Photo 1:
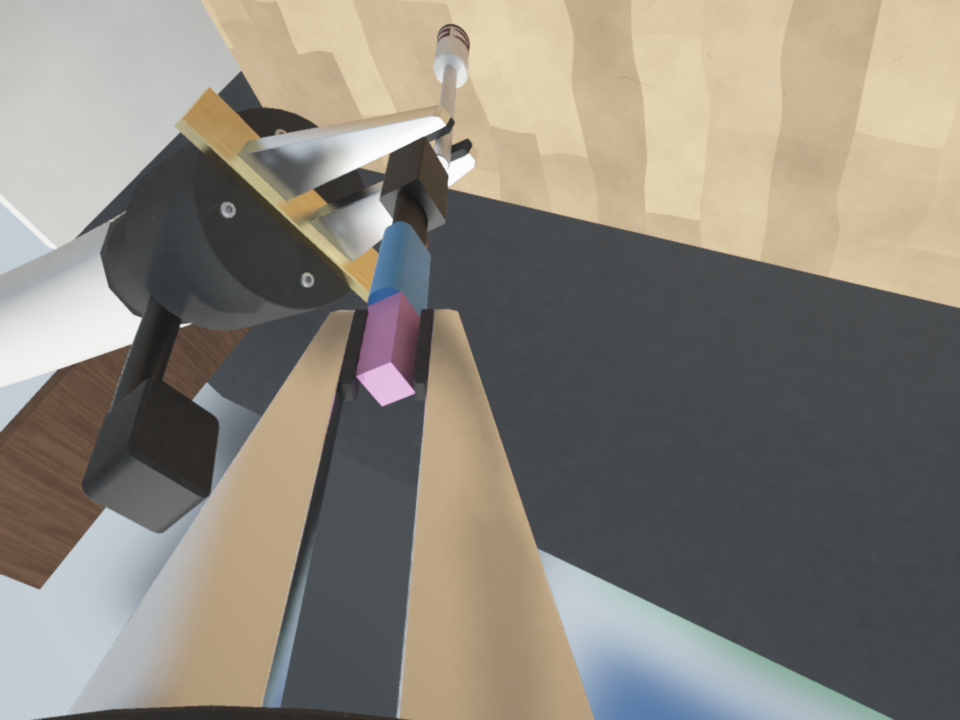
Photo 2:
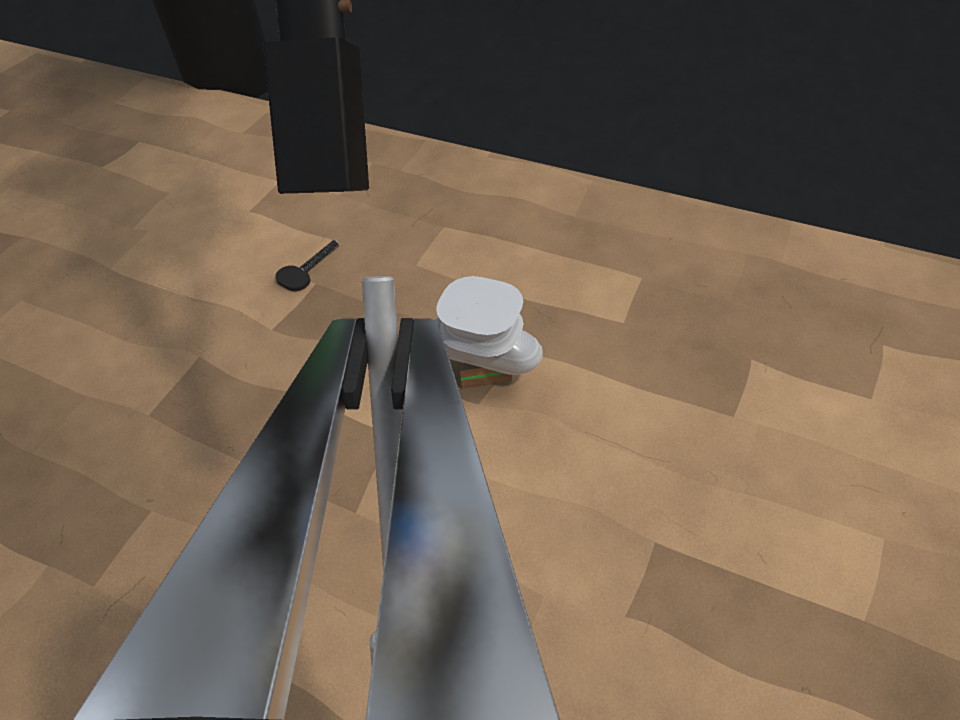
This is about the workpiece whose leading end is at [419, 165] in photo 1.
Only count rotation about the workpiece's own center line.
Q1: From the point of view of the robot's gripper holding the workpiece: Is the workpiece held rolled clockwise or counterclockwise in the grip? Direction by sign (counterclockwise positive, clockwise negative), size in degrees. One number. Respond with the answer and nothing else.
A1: 27.1

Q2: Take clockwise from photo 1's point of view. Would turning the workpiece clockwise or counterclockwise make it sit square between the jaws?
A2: Clockwise

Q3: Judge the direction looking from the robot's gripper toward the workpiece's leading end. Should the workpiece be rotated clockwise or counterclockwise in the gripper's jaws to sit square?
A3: Clockwise

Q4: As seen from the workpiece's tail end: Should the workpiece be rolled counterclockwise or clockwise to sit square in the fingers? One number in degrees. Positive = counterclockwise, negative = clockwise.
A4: -27.1
